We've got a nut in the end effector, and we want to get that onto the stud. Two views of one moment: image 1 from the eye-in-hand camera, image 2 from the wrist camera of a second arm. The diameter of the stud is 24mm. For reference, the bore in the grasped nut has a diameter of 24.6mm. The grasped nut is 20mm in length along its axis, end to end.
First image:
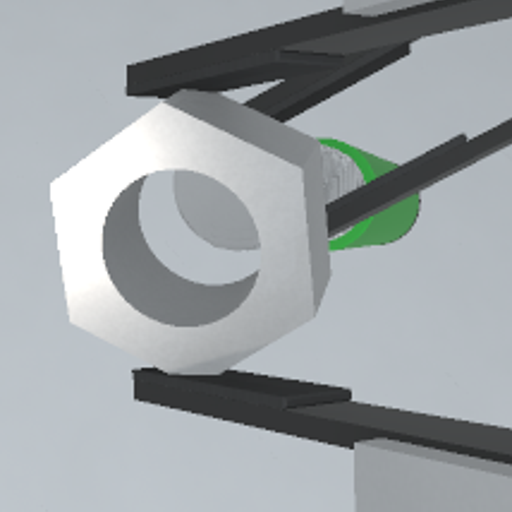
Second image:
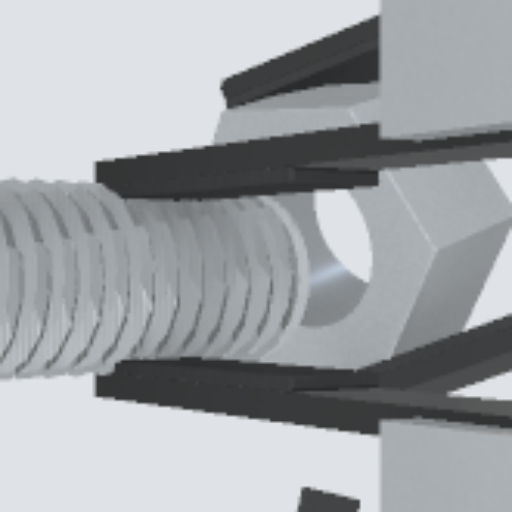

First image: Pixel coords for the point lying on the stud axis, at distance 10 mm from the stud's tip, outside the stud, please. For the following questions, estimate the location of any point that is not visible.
(218, 181)
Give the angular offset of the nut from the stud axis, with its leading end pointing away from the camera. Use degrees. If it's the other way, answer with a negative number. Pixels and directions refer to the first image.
+4
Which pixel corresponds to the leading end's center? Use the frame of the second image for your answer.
(298, 244)
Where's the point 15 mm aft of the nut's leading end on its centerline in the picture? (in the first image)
(187, 239)
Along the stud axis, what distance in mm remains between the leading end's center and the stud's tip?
12.9 mm
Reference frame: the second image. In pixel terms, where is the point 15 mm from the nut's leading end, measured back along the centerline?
(360, 218)
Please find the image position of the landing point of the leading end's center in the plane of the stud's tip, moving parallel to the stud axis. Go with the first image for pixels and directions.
(229, 215)
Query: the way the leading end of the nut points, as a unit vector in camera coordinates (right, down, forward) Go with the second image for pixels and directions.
[-0.74, 0.27, -0.62]
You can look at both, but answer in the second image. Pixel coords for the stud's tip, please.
(248, 276)
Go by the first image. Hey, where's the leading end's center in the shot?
(209, 214)
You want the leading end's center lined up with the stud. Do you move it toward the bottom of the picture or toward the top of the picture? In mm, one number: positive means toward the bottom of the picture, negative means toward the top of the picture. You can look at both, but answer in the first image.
-5.6
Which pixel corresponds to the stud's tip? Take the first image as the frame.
(233, 183)
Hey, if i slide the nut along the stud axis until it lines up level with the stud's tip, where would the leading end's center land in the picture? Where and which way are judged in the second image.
(231, 243)
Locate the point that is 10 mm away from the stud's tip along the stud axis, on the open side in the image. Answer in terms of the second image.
(301, 276)
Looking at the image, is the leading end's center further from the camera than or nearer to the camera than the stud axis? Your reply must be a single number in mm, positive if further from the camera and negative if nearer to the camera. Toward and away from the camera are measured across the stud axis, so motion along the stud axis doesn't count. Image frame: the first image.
+0.3
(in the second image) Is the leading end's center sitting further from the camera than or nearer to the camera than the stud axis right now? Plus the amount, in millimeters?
3.3 mm further
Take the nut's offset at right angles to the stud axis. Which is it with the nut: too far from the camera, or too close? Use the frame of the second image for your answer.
Too far from the camera, 3.3 mm.
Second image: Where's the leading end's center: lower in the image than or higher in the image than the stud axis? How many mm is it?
4.5 mm higher
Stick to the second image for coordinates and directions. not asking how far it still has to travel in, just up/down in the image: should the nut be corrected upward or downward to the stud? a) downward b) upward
a
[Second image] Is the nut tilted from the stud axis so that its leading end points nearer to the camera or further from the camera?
nearer
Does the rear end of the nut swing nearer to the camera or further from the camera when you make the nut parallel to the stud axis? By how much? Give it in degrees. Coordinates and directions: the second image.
5° nearer
